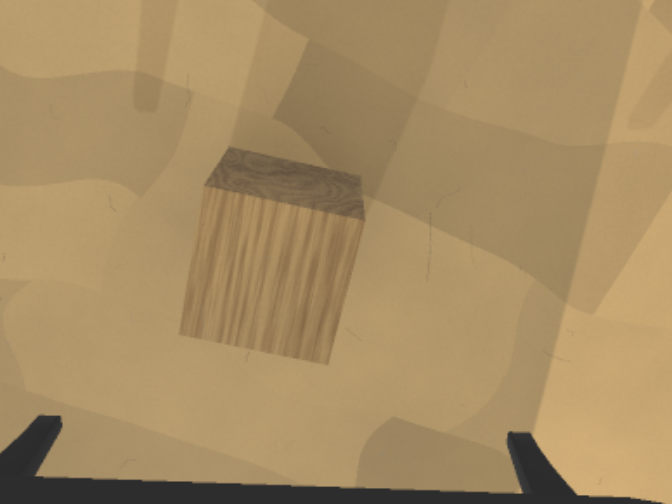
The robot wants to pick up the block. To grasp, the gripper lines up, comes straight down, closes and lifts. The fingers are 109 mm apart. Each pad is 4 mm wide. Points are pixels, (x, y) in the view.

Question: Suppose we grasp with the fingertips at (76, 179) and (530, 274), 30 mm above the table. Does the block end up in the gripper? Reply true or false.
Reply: true
